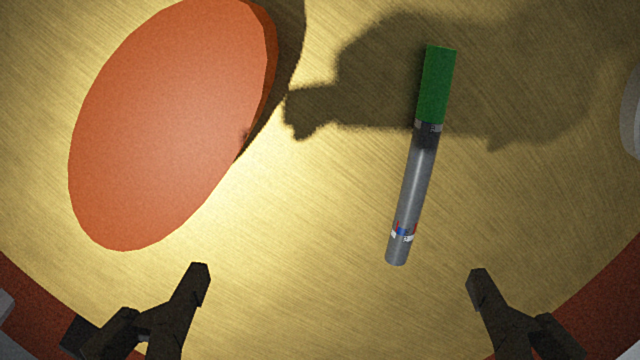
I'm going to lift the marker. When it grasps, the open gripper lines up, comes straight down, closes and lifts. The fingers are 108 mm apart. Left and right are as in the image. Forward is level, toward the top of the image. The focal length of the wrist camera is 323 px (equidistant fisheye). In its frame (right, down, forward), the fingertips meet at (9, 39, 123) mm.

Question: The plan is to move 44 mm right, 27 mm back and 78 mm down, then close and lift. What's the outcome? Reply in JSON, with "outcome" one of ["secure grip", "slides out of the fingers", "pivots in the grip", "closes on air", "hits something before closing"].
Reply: {"outcome": "secure grip"}

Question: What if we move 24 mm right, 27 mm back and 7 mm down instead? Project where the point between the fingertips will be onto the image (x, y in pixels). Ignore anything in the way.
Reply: (390, 307)

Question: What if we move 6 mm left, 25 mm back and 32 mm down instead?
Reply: (326, 268)

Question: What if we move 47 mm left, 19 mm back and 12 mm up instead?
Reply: (228, 326)

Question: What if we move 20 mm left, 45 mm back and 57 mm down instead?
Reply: (304, 264)

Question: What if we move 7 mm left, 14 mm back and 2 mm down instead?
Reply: (323, 298)

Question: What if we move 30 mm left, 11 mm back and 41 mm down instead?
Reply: (280, 236)

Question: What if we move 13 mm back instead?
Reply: (340, 300)

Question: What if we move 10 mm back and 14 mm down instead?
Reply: (340, 272)
